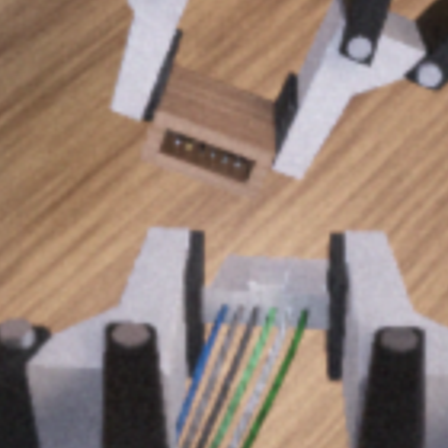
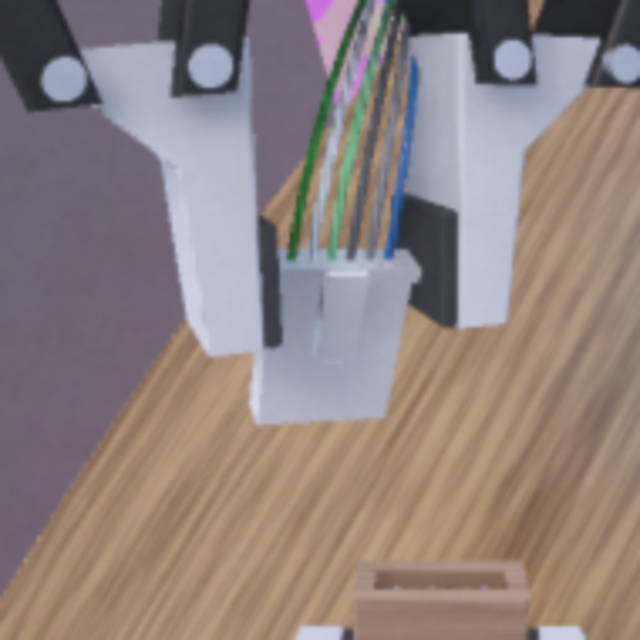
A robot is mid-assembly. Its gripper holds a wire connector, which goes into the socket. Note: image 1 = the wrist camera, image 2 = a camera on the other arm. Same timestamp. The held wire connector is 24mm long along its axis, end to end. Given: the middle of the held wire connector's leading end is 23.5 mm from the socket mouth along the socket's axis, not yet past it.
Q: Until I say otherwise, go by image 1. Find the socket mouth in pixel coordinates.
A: (206, 156)

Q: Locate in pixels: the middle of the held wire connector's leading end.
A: (277, 270)

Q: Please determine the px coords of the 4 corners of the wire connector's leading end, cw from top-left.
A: (227, 254), (328, 259), (327, 286), (226, 281)

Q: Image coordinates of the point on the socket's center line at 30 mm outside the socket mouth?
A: (195, 235)

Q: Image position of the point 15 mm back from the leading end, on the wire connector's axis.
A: (269, 294)

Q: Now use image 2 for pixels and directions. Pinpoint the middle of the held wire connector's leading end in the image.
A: (317, 412)

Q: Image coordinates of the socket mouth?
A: (440, 580)

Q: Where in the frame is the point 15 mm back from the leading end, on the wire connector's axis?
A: (331, 318)

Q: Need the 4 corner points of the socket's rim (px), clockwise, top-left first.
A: (376, 570), (504, 570), (507, 590), (373, 590)

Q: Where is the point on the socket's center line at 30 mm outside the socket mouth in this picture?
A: (440, 377)

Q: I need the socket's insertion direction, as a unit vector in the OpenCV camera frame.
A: [0.00, 0.89, 0.45]

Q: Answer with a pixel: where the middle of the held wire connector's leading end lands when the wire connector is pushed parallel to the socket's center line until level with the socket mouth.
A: (325, 562)

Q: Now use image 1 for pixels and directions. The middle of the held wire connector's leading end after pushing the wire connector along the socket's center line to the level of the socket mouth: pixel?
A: (277, 206)

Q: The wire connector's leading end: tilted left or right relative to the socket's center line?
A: Right

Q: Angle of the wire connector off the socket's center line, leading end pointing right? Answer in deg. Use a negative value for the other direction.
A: 6

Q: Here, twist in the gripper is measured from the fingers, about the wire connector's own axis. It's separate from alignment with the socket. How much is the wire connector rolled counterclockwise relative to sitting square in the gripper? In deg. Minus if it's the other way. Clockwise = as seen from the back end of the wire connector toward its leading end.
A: -1

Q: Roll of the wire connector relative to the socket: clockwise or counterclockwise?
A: Counterclockwise

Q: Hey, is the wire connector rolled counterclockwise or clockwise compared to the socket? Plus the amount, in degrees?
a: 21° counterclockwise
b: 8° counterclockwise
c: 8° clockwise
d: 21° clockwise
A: a

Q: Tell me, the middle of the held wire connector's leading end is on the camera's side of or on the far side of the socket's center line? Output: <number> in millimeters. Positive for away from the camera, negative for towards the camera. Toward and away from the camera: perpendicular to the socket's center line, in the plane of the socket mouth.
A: 10.0

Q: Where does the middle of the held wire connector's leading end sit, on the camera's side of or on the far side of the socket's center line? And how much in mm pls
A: 10.0 mm to the far side

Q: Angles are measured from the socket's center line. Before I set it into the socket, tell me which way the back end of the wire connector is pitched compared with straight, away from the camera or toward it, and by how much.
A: Toward the camera by 17°
